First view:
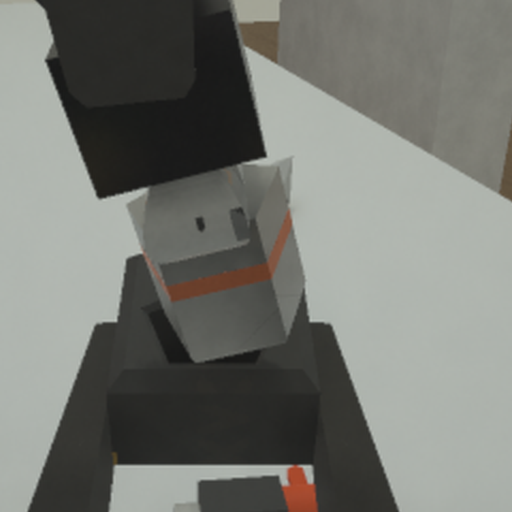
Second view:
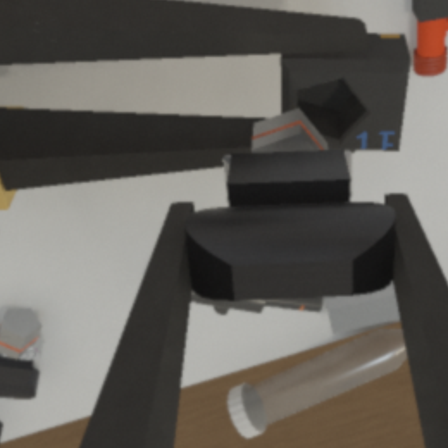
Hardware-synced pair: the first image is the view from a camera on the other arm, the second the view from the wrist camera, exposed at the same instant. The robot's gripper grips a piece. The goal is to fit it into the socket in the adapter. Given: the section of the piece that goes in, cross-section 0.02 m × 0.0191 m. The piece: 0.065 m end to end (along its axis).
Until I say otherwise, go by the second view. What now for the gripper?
Swing the piece's rear end 2° left and 15° away from the camera, pivoting on its tip. Move the piece 11.1 mm right and 3.3 mm toward the camera. Then guide it straight in.
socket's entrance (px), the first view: (212, 322)
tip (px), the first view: (237, 316)
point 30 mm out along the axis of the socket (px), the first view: (212, 143)
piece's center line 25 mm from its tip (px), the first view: (187, 150)
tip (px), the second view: (287, 142)
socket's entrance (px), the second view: (328, 111)
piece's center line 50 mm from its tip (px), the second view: (291, 238)
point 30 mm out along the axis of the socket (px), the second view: (331, 182)
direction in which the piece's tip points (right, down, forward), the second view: [-0.05, -0.42, 0.91]
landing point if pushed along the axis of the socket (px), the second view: (288, 121)
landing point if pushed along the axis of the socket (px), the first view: (236, 370)
